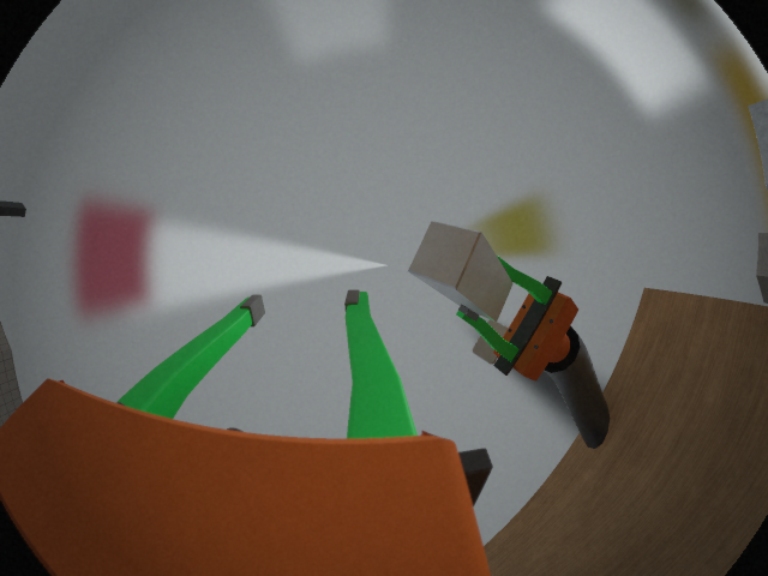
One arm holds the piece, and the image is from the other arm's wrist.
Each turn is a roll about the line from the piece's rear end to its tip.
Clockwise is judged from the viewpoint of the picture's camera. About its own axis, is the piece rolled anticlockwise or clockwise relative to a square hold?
Anticlockwise
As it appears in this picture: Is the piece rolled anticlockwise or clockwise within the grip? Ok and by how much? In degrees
8 degrees anticlockwise
